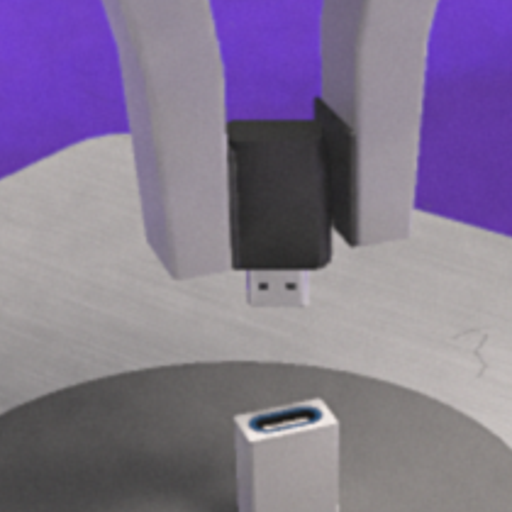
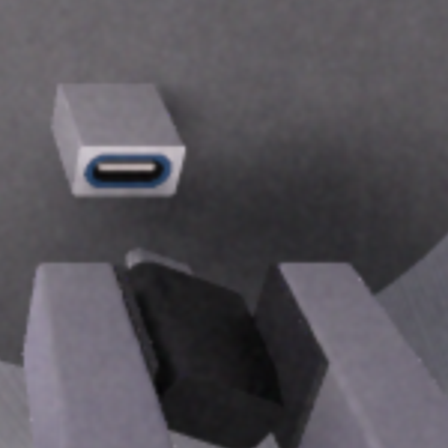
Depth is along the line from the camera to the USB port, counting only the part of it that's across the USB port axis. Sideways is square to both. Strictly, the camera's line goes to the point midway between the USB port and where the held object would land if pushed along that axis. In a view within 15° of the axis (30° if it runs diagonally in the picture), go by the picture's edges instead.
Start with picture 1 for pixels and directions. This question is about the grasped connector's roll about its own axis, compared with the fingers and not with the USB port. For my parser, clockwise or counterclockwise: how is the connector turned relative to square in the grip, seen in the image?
clockwise
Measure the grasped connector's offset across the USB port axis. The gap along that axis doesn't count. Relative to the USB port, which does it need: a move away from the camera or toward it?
toward
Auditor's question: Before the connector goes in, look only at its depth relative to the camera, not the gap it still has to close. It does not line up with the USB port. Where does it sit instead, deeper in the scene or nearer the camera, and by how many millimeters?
Deeper in the scene, 1.5 mm
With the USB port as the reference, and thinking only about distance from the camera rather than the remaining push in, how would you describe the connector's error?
Further from the camera than the target
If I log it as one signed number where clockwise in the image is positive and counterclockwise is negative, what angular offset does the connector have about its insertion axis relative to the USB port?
23°
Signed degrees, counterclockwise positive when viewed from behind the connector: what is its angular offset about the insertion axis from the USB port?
-23
